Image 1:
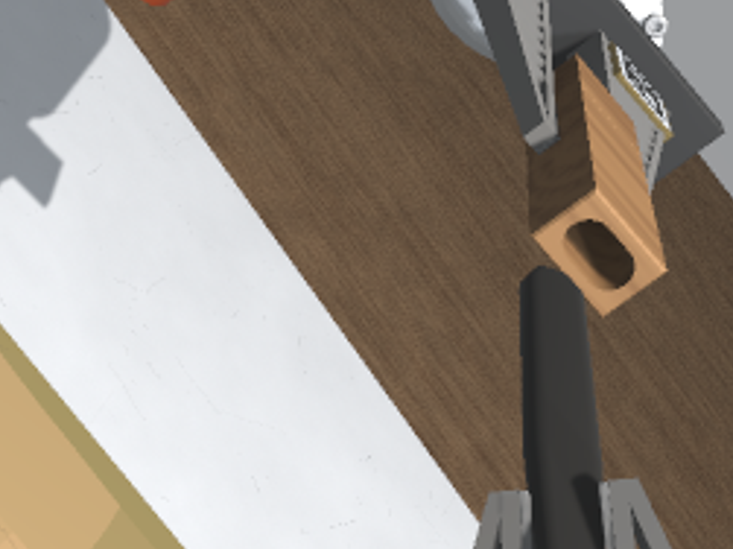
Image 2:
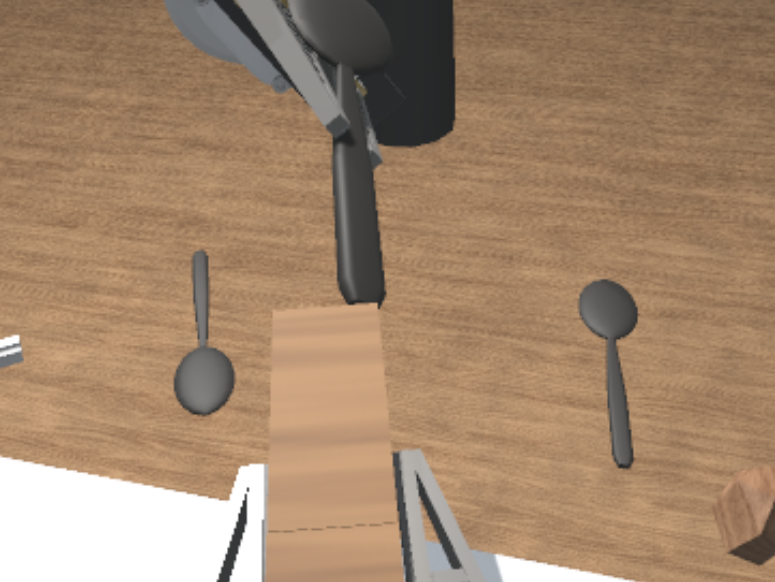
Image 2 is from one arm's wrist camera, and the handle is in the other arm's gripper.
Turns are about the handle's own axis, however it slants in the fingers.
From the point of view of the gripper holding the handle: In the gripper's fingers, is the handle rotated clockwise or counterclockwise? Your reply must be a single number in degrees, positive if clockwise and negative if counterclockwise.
26

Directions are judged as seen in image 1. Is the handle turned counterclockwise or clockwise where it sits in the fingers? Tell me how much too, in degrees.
clockwise, 26 degrees

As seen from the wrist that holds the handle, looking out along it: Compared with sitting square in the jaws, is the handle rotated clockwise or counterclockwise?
clockwise

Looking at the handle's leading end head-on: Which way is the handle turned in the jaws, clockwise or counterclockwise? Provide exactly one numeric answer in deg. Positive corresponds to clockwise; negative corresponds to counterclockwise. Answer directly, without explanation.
-26
